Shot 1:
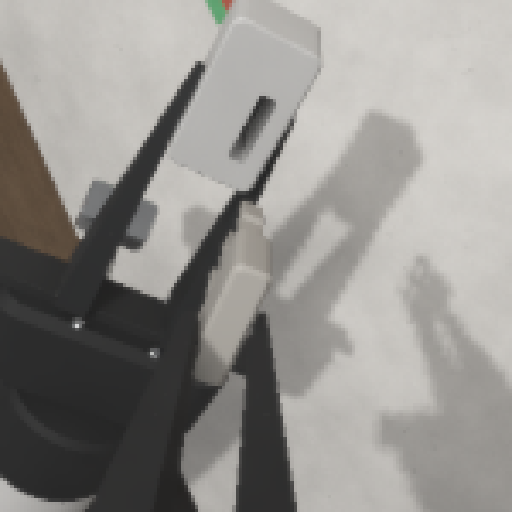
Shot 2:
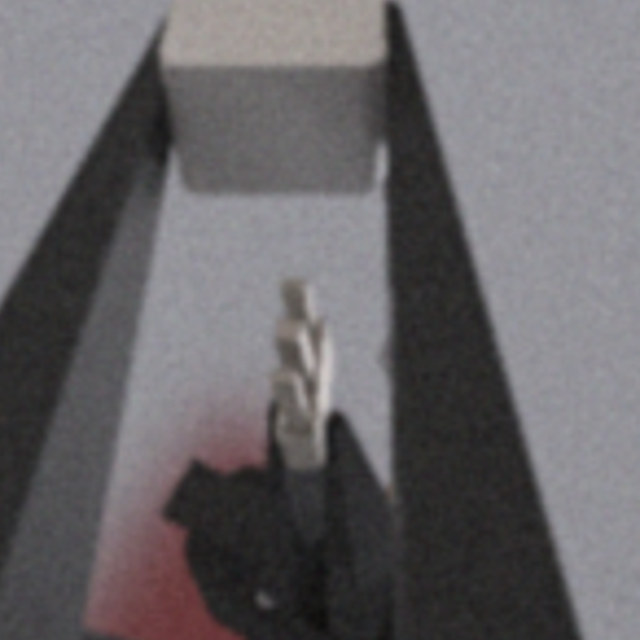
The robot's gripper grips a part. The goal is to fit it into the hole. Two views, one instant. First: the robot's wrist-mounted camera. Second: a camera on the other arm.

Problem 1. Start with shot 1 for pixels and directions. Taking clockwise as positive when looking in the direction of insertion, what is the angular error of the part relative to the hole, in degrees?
-4°
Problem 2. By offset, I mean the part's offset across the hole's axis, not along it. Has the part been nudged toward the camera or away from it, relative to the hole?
Toward it
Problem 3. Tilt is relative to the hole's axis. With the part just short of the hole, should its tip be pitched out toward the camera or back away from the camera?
Out toward the camera
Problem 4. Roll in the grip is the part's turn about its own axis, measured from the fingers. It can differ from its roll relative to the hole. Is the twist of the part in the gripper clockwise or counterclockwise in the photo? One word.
clockwise
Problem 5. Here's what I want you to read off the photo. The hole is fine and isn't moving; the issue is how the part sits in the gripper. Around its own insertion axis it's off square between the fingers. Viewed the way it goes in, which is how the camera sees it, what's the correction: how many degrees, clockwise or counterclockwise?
23 degrees counterclockwise
